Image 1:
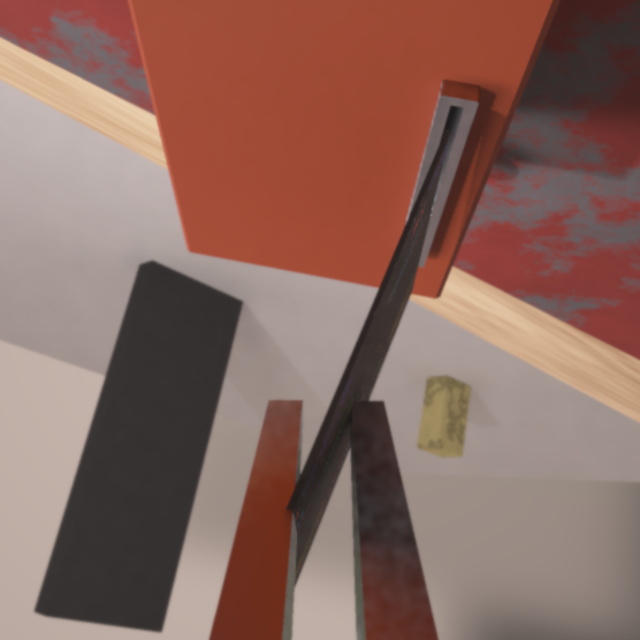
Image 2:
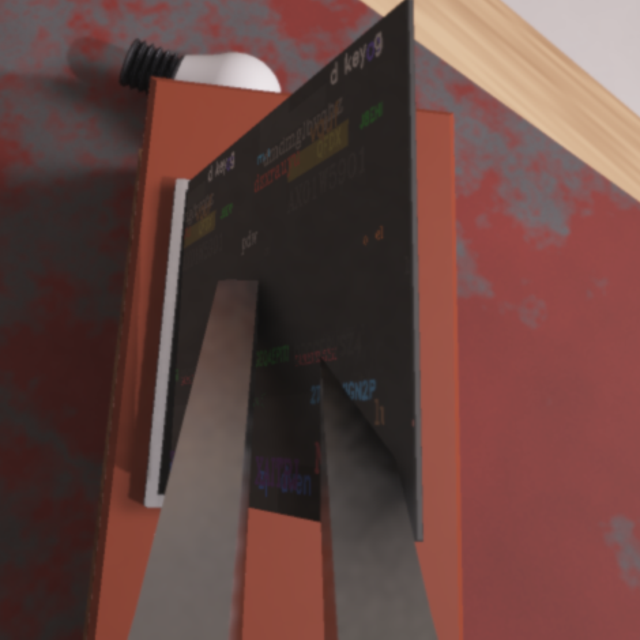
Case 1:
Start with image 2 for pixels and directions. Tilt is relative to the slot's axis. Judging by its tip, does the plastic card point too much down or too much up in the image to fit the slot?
up
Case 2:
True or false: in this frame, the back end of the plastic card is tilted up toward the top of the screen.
False
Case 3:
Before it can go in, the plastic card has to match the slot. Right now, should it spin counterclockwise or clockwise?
clockwise
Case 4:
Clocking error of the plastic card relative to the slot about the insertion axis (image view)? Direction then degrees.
CCW 2 deg
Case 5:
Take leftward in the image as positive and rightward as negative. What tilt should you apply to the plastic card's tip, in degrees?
-11°
